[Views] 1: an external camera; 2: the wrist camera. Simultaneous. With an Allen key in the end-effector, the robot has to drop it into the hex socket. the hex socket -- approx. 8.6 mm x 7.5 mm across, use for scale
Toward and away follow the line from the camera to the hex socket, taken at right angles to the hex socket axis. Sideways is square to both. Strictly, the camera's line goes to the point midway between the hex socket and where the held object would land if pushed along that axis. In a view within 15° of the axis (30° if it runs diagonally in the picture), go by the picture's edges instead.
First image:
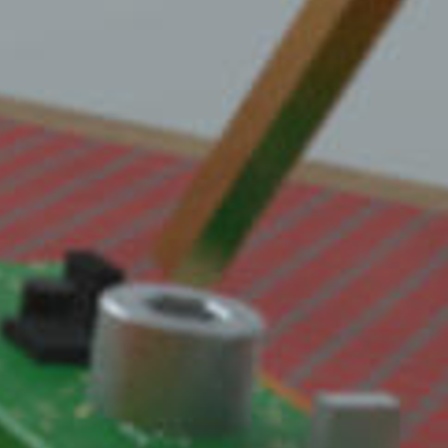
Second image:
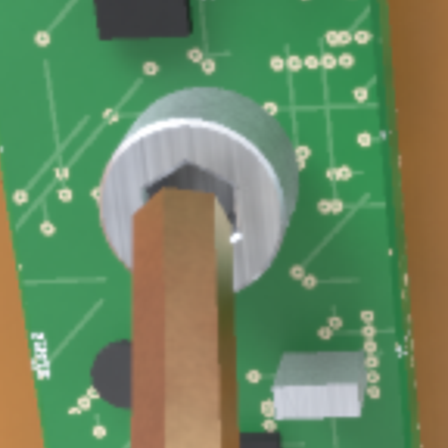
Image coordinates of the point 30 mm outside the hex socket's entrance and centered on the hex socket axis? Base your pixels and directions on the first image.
[229, 19]
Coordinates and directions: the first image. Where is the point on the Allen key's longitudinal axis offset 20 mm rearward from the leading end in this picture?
[277, 122]
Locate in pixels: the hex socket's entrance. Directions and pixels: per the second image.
[191, 212]
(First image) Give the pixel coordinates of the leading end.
[184, 266]
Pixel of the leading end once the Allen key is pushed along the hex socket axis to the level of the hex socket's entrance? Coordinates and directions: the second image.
[189, 202]
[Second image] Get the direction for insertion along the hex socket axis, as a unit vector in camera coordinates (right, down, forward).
[0.00, -0.43, 0.90]
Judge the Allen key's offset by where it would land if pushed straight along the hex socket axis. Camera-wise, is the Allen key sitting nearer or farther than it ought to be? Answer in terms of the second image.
nearer
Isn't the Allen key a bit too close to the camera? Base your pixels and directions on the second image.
Yes
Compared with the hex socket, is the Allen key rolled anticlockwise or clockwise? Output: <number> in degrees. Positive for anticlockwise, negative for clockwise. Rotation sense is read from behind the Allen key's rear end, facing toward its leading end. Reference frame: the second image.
13
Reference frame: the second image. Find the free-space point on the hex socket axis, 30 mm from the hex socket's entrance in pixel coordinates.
[128, 337]
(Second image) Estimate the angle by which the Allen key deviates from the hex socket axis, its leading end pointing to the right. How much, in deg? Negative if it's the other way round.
-19
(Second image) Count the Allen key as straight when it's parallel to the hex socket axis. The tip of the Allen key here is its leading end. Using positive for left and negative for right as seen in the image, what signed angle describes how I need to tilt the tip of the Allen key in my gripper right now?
-19°
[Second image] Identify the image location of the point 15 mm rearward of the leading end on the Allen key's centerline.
[184, 350]
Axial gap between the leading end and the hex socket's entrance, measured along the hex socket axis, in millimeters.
4 mm
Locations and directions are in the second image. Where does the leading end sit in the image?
[182, 216]
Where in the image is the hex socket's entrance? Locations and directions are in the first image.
[183, 307]
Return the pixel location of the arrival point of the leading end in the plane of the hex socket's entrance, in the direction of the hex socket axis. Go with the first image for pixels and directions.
[178, 304]
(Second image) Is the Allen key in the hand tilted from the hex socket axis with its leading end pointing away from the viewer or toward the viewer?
Toward
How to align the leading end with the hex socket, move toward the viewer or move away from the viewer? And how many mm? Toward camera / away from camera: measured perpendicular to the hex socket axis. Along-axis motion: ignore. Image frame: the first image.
1 mm toward
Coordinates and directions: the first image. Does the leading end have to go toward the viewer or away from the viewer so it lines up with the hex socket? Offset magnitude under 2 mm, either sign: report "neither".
neither
